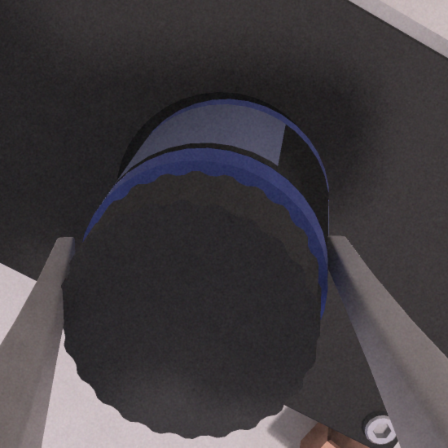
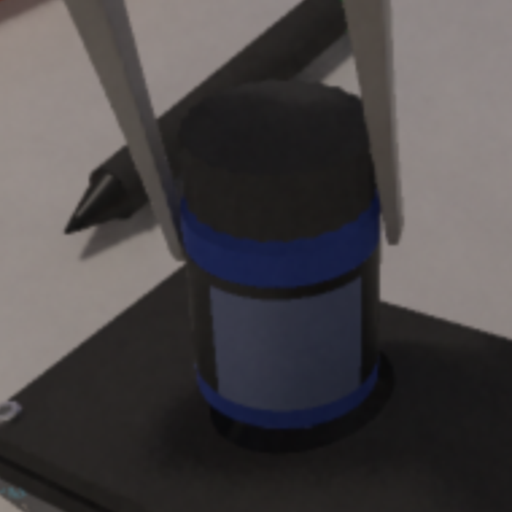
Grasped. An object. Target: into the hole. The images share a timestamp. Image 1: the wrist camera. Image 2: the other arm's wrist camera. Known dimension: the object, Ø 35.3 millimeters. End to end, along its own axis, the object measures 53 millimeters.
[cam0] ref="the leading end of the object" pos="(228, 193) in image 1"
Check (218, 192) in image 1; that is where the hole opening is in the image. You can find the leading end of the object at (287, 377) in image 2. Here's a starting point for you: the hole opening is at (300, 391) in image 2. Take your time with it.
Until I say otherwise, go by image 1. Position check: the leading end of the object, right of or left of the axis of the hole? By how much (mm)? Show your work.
Leading end at (228, 193), hole at (218, 192)
Gap along the axis ≈ 4.6 mm
Pushed straight in, it lands at (226, 185)
Its miss has a component of 9.9 px right
Scale that way ≈ 5.46 px/mm
Offset = 9.9 / 5.46 = 1.8 mm
Final answer: 1.8 mm right

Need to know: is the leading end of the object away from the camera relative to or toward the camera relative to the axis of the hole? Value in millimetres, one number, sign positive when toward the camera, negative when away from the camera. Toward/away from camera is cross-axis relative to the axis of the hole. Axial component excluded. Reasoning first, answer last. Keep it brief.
Image 1: leading end at (228, 193), hole at (218, 192)
Image 2: leading end at (287, 377), hole at (300, 391)
Let g be the gap along the axis, d the offset away from image 1's camera, and s the offset to the right in image 1
s ≈ 1.8 mm
In image 1 it looks 0.5 mm out along the axis: 0.32 g + 0.95 d - 0.02 s = 0.5
In image 2 it looks 3.2 mm out along the axis: 0.81 g + 0.58 d + 0.07 s = 3.2
Solving: g = 4.5 mm, d = -0.9 mm
Final answer: 0.9

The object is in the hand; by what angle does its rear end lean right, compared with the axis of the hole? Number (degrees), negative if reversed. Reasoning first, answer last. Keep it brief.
Leading end at (228, 193)
50 mm back along its center line: (189, 314)
If it were straight, that would be at (257, 313)
The difference has a component of 67.1 px left
At about 7.75 px/mm, that's 67.1 / 7.75 = 8.7 mm
Its rear end leans asin(8.7 / 50) = 10° that way, so its leading end points right
Final answer: -10
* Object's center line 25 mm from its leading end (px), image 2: (283, 268)
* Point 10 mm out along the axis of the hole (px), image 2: (290, 350)
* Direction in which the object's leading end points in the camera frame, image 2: [0.05, 0.70, 0.71]
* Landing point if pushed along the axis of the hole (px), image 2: (292, 396)
